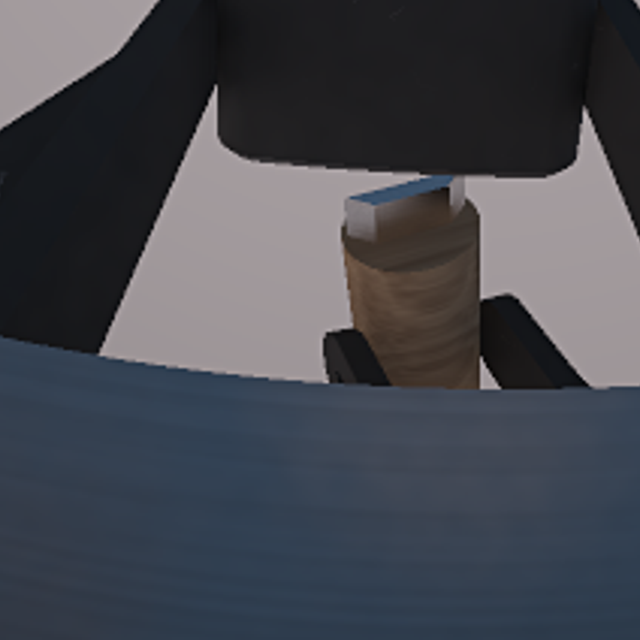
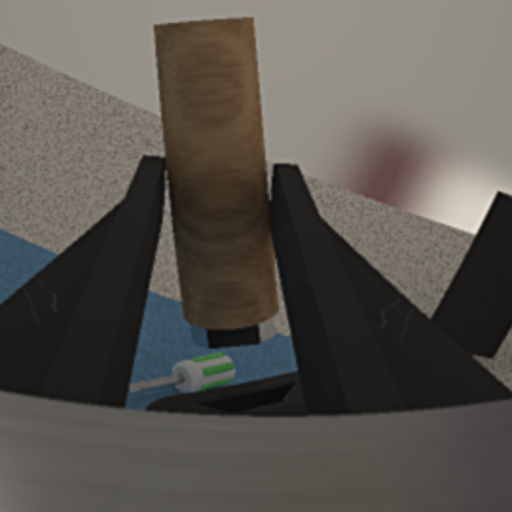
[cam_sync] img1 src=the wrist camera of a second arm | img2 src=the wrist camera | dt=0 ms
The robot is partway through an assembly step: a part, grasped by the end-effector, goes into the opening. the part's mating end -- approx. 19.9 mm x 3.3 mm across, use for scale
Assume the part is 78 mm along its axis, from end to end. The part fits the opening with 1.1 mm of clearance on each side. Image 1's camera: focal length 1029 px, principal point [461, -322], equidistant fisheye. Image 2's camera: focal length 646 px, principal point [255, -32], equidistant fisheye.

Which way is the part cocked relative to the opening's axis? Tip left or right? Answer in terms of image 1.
left

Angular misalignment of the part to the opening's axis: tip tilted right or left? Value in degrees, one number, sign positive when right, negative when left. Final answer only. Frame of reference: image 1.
-5

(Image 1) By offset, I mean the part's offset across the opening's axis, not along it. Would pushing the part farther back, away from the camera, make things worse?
Yes

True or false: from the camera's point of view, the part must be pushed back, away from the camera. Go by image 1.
False

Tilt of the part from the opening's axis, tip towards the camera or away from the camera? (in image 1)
towards

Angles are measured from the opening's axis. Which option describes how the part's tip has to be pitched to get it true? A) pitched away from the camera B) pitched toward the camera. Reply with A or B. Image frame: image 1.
A

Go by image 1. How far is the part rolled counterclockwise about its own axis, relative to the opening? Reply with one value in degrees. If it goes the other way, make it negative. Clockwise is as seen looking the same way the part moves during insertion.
-20

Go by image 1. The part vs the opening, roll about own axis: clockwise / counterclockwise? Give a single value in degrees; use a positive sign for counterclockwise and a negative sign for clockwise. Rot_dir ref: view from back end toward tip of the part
-20
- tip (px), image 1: [408, 189]
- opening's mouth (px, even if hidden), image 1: [398, 154]
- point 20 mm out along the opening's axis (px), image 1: [392, 261]
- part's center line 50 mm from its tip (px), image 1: [420, 367]
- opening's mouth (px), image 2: [252, 398]
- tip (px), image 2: [234, 344]
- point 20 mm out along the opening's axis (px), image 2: [260, 334]
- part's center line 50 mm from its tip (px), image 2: [214, 144]
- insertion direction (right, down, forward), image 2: [-0.09, 1.00, 0.04]
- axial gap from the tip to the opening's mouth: 12 mm
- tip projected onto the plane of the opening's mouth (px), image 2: [230, 380]
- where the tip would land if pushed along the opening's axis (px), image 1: [412, 125]

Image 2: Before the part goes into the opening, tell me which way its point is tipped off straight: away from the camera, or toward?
Toward

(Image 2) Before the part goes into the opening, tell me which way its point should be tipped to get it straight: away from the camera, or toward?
Away
